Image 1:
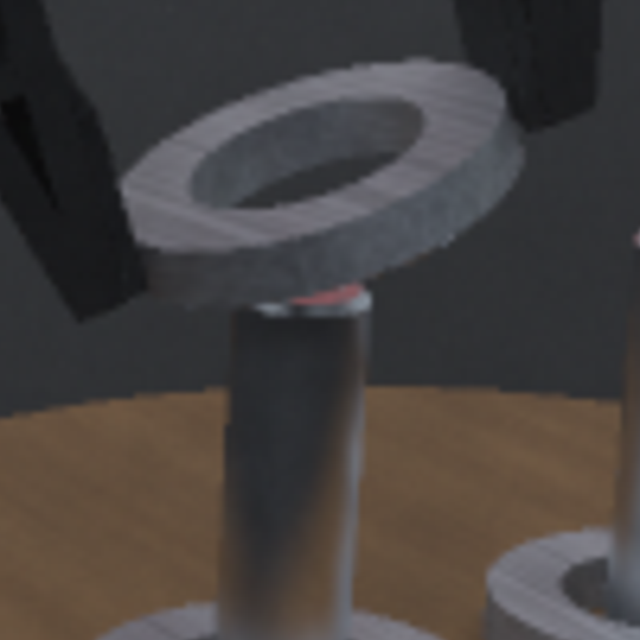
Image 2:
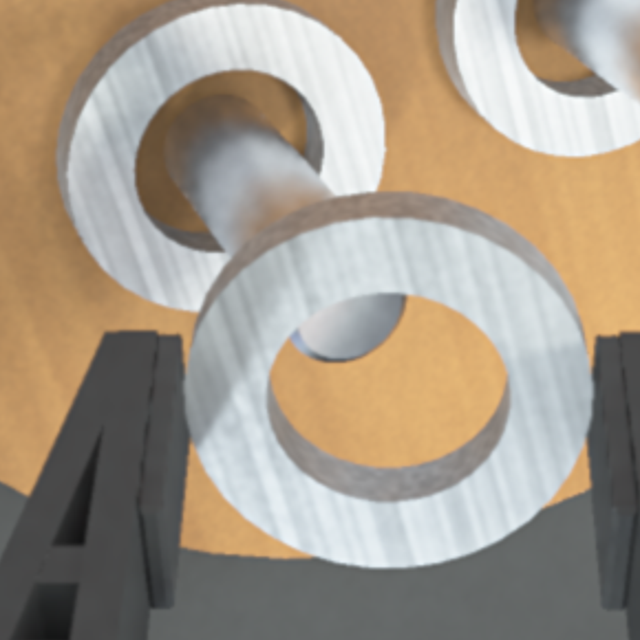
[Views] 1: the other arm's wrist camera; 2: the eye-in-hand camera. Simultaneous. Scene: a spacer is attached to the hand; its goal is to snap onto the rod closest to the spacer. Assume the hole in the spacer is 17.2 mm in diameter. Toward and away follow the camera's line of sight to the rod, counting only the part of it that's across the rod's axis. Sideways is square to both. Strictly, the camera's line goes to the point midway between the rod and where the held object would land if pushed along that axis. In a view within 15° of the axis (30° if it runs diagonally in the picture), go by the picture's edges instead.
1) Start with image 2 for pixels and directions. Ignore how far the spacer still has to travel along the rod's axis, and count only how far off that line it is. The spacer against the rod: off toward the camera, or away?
away

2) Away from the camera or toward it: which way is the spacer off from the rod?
away

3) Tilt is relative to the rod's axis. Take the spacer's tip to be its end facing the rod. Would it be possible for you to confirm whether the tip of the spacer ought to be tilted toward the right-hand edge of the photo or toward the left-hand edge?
It ought to be tilted toward the left-hand edge.
